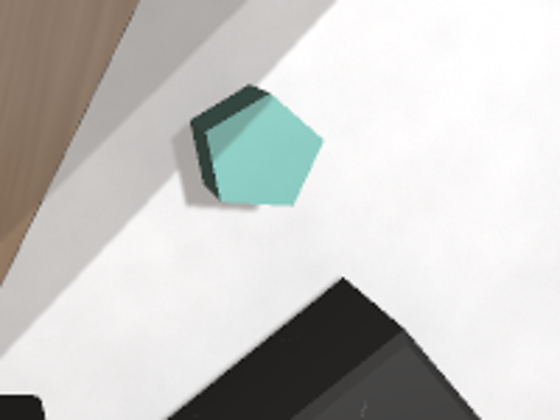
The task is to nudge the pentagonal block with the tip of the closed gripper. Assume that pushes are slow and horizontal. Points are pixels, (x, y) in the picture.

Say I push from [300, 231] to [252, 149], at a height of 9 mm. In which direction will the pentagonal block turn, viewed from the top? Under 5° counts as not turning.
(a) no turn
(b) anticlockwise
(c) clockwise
a
